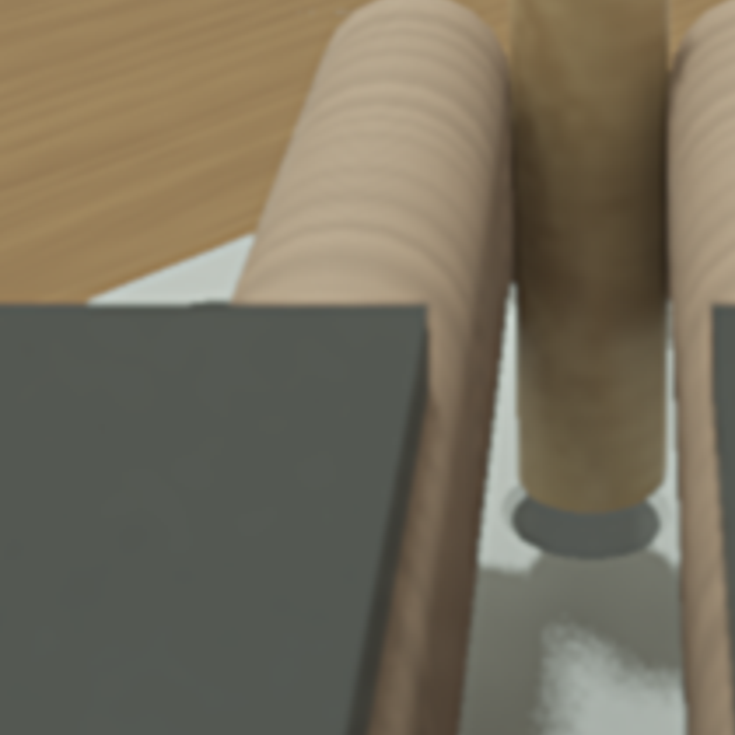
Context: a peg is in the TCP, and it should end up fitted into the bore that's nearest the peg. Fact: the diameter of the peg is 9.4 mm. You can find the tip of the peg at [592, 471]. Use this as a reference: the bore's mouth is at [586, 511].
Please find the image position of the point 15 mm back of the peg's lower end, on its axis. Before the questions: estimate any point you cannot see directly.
[590, 248]
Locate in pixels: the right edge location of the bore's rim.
[661, 514]
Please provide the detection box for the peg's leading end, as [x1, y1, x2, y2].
[516, 431, 667, 512]
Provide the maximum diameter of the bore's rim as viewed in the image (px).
150
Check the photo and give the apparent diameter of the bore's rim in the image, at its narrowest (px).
81
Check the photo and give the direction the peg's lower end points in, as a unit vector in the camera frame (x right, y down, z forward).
[0.00, 0.97, 0.26]
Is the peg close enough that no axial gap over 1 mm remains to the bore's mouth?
no
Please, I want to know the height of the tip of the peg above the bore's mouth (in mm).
7
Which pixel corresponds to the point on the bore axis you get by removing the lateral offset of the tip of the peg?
[590, 418]
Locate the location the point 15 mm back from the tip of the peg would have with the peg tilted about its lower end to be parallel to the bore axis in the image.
[602, 247]
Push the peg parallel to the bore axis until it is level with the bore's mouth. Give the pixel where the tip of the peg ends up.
[587, 568]
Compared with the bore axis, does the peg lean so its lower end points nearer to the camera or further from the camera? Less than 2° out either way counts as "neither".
neither
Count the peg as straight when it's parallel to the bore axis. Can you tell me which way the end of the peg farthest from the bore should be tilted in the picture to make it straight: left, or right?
Right
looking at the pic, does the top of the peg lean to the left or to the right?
left
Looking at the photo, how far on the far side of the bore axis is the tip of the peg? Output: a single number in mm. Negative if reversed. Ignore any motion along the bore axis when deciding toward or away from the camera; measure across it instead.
-7
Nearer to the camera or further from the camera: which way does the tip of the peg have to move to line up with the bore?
further
